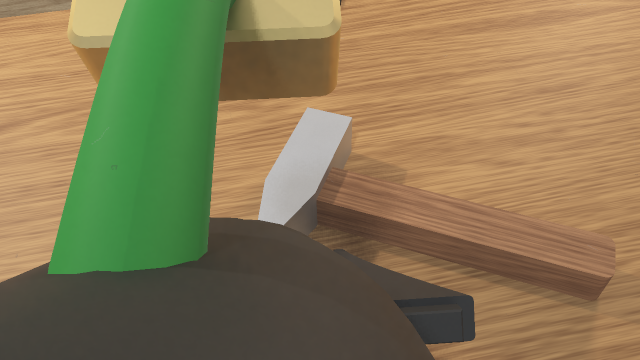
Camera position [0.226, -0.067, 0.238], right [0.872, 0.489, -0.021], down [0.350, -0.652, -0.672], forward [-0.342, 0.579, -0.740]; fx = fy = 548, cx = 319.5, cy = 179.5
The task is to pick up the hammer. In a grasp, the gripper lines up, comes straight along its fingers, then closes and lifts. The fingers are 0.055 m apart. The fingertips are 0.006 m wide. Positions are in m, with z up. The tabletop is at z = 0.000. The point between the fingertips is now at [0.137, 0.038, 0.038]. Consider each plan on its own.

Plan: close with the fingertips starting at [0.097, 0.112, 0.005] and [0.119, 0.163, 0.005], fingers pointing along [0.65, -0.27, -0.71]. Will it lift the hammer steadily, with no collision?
No.

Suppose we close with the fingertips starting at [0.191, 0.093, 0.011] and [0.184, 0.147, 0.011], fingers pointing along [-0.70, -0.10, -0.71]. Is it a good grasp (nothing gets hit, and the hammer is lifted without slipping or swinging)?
No
